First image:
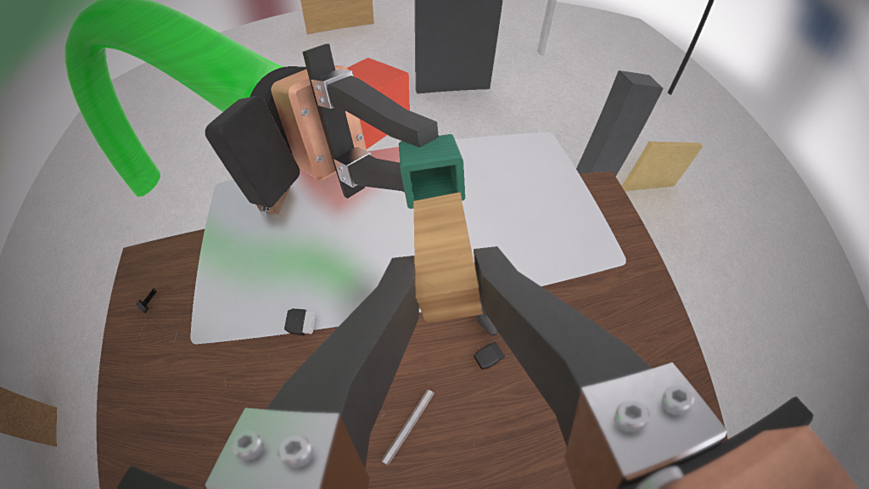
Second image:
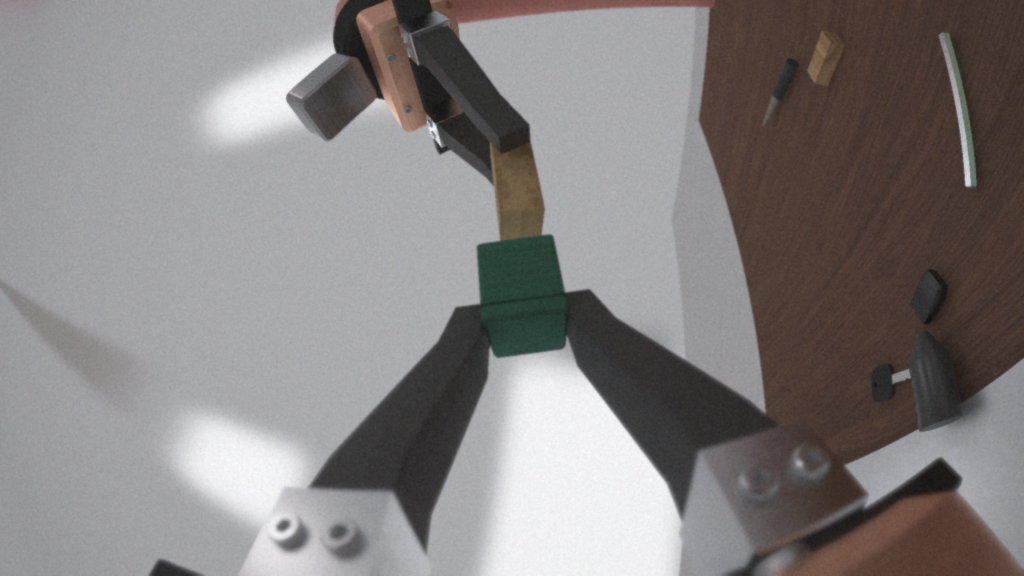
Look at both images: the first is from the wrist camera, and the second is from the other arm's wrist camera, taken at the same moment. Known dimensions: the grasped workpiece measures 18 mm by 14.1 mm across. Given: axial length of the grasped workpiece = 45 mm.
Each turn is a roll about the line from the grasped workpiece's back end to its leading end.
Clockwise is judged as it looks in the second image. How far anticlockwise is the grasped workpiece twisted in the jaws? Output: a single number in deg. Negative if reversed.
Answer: -6

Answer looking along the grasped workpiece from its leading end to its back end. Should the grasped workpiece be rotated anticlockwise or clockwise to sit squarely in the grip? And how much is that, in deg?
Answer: 6° anticlockwise
